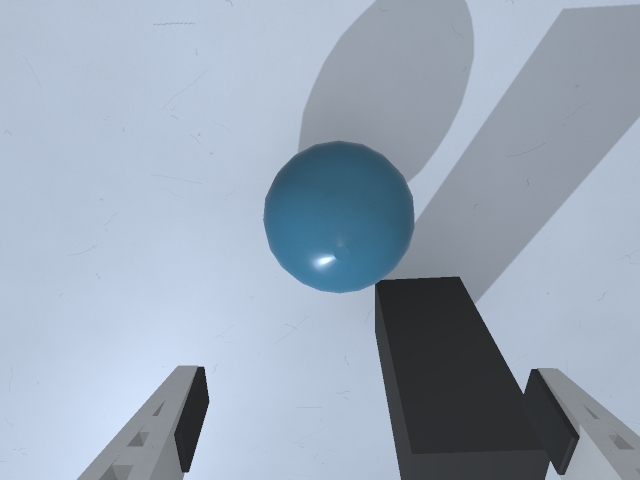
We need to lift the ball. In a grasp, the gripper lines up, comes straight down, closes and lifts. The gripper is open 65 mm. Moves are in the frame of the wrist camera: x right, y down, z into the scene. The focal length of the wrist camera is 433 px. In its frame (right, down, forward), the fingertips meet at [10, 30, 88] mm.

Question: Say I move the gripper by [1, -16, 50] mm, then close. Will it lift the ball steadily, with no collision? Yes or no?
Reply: No

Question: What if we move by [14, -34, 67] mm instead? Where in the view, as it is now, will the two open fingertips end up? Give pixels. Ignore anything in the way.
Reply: [295, 226] and [476, 227]

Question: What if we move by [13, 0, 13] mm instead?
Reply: [277, 367] and [555, 369]

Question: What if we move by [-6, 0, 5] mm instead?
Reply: [184, 375] and [484, 377]

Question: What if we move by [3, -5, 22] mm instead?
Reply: [243, 334] and [496, 336]
